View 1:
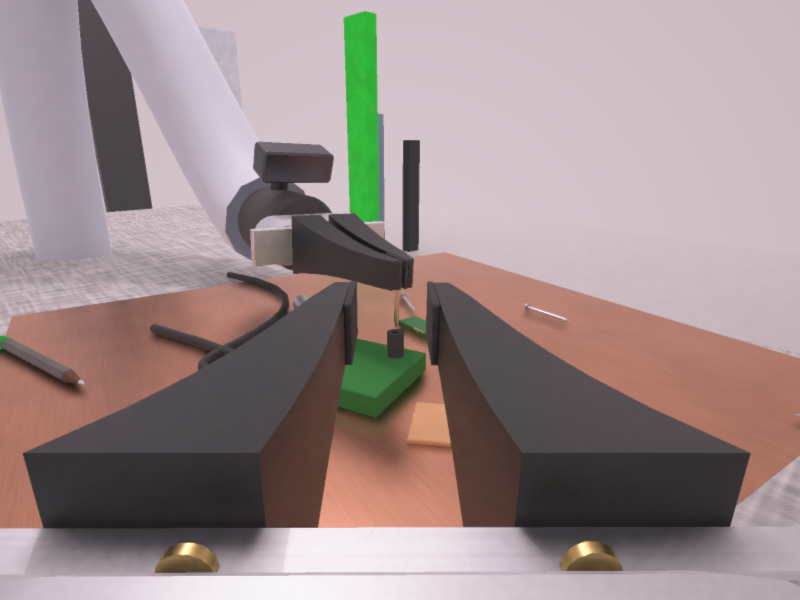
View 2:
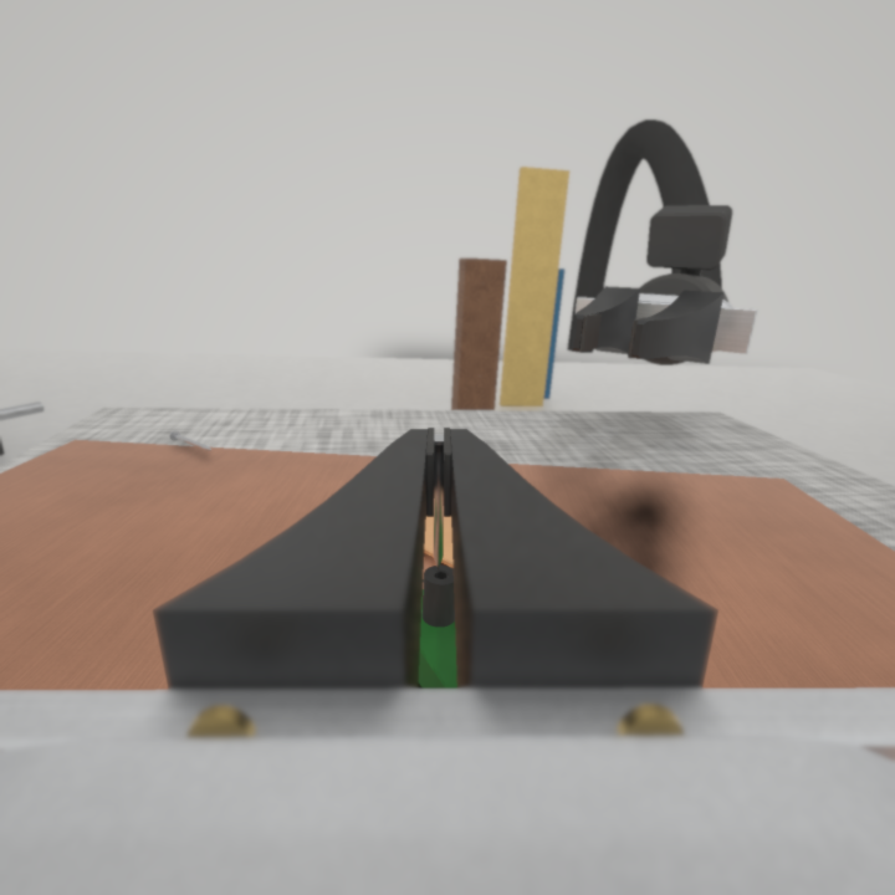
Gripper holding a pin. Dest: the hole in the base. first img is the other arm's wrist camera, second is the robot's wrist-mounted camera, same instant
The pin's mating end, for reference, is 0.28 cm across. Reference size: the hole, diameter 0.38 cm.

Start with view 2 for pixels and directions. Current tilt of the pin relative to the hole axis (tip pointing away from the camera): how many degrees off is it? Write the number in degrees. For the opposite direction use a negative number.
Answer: -1
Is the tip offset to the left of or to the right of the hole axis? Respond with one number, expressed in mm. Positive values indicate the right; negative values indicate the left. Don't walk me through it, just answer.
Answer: -1
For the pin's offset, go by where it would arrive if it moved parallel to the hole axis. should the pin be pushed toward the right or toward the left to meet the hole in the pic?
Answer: toward the right
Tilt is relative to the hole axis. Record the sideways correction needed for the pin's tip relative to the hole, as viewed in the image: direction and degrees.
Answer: Left, 2°
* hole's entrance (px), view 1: [395, 332]
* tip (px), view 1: [395, 327]
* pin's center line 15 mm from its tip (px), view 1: [397, 302]
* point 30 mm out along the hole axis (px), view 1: [395, 281]
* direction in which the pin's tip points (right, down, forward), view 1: [-0.04, 0.95, 0.31]
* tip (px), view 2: [438, 569]
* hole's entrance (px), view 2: [441, 574]
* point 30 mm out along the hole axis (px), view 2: [446, 478]
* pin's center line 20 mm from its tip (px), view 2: [438, 504]
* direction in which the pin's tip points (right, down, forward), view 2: [-0.01, 0.95, 0.31]
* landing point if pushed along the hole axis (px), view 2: [438, 576]
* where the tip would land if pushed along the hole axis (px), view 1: [395, 331]
